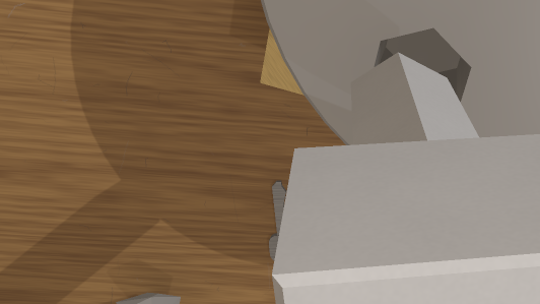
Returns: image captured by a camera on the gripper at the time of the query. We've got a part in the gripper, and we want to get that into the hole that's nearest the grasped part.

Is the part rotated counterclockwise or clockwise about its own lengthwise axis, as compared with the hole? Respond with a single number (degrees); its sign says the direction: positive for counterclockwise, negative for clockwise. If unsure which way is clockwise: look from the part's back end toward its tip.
17
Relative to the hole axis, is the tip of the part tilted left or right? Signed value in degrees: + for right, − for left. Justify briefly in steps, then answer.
Tip at [400, 106]
50 mm back along its center line: [418, 174]
If it were straight, that would be at [382, 181]
The difference has a component of 33.5 px right
At about 4.66 px/mm, that's 33.5 / 4.66 = 7.2 mm
Its back end leans asin(7.2 / 50) = 8° that way, so its tip points left
So: -8
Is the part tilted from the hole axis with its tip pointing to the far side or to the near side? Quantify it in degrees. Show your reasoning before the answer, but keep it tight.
Tip at [400, 106]
50 mm back along its center line: [418, 174]
If it were straight, that would be at [382, 181]
The difference has a component of 13.5 px to the near side
At about 4.23 px/mm, that's 13.5 / 4.23 = 3.2 mm
Its back end leans asin(3.2 / 50) = 4° that way, so its tip points to the far side
So: 4° to the far side
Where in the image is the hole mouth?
[419, 79]
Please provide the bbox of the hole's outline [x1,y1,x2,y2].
[369, 29, 469, 126]
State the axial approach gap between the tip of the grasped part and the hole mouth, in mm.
30.0
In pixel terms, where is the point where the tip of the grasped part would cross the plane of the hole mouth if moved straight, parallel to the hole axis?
[407, 76]
